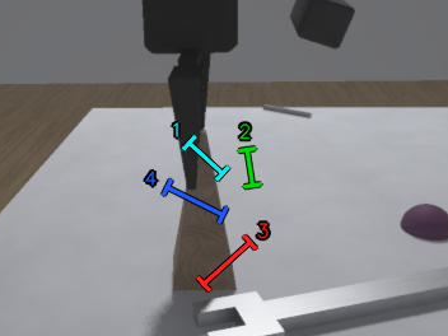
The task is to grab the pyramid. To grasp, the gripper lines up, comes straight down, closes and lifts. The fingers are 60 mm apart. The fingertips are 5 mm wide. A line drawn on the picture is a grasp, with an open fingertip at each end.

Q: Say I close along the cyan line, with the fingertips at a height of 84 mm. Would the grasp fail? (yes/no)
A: no
